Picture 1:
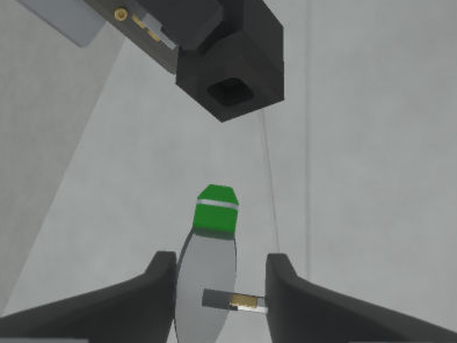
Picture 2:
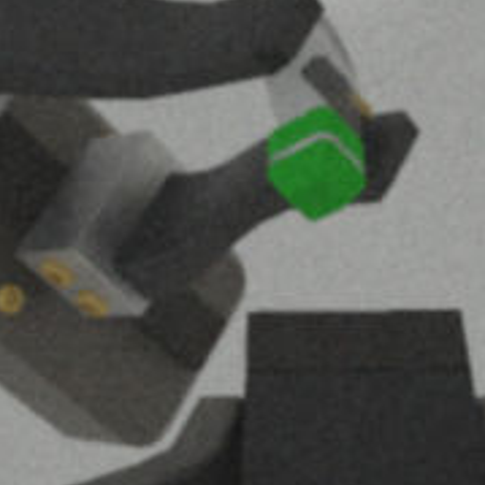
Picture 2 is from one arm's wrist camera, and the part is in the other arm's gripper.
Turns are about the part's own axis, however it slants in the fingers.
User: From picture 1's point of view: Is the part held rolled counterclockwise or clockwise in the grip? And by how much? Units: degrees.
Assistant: 0°
